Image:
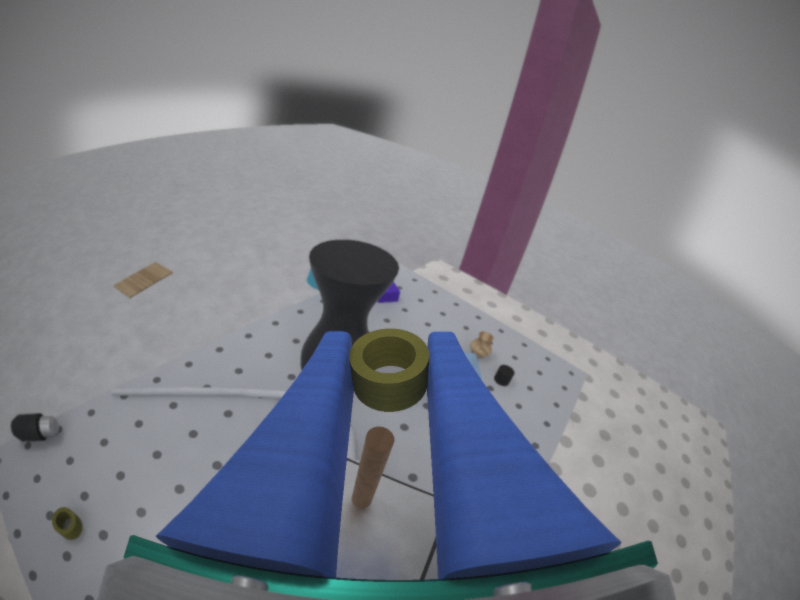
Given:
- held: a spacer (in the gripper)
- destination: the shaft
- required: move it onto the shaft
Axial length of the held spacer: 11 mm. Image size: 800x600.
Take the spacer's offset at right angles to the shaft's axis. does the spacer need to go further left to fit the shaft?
no
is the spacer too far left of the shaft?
yes
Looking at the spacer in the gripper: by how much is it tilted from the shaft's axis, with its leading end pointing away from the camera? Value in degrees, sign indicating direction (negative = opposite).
-1
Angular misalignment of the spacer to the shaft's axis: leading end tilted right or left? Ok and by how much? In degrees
right, 12°
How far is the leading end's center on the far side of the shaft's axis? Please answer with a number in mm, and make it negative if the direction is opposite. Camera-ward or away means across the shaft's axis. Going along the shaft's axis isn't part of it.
-3
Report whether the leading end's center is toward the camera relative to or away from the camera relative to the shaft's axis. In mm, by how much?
toward, 3 mm
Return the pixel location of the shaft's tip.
[380, 438]
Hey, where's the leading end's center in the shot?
[390, 383]
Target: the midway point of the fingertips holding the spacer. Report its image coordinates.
[390, 355]
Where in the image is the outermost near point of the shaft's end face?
[376, 450]
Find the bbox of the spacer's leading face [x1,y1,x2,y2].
[353, 357, 427, 412]
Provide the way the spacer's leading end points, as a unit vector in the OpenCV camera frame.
[0.01, 0.82, 0.58]
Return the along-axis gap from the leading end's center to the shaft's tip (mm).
35 mm
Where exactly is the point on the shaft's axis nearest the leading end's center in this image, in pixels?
[398, 375]
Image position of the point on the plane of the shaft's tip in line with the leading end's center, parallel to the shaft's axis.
[373, 445]
